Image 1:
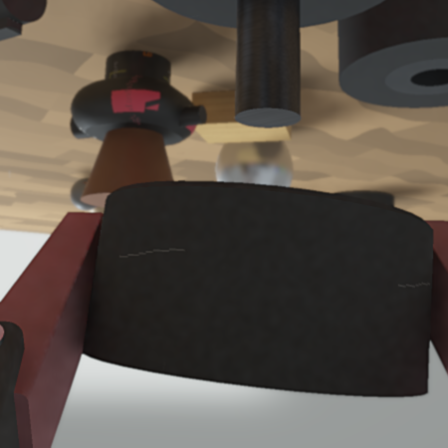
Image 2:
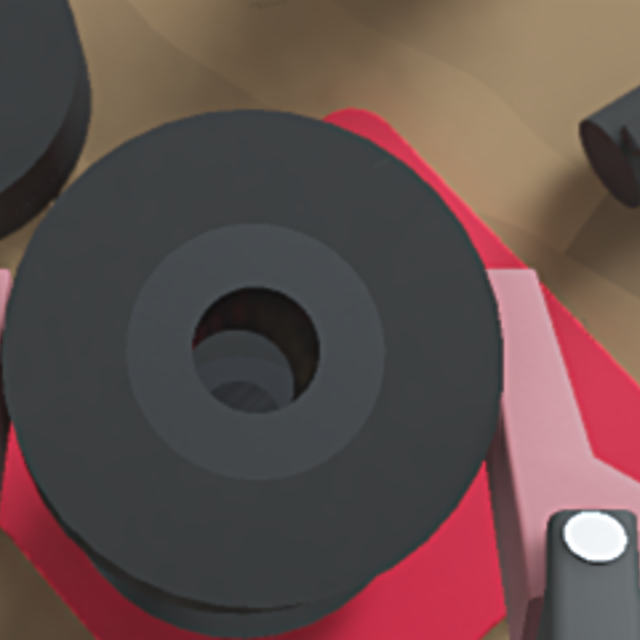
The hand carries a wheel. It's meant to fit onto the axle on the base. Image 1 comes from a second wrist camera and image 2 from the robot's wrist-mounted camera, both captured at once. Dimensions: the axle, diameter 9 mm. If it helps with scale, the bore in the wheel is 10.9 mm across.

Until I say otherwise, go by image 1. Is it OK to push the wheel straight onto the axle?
No. Swing the wheel's tail end 5° to the right, pivoting on its leading end. Shift the wheel 2.0 mm toward the viewer. Then push it straight on.
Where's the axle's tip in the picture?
(267, 118)
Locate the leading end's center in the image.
(266, 215)
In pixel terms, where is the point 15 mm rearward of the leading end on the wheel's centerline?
(256, 329)
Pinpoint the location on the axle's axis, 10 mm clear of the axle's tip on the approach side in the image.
(267, 190)
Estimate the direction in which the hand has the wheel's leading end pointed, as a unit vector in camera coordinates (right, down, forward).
[0.11, -0.97, 0.23]
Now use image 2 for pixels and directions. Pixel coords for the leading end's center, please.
(237, 386)
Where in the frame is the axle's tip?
(238, 424)
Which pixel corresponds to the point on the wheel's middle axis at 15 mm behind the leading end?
(251, 359)
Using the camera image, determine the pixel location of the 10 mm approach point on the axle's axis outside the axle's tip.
(238, 411)
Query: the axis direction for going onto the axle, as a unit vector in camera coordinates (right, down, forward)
[0.00, 0.24, 0.97]
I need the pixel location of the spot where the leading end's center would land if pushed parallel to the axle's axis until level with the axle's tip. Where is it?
(237, 404)
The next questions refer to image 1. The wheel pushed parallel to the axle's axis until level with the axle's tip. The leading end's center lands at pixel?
(267, 123)
